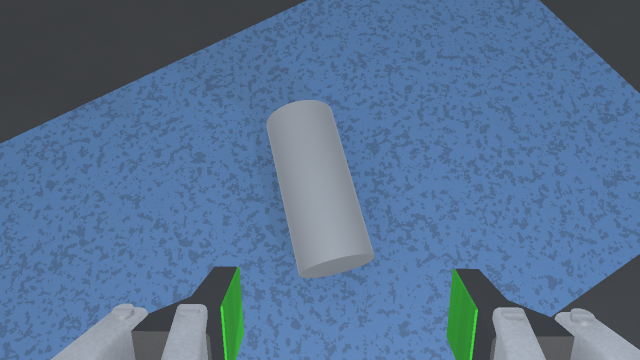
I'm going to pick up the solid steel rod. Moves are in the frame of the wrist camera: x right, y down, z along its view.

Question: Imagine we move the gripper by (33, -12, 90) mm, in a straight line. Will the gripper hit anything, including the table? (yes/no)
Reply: yes

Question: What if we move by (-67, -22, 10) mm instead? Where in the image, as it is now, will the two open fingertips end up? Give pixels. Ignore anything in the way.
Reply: (35, 222) and (224, 223)

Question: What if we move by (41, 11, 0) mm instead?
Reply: (381, 337) and (590, 340)
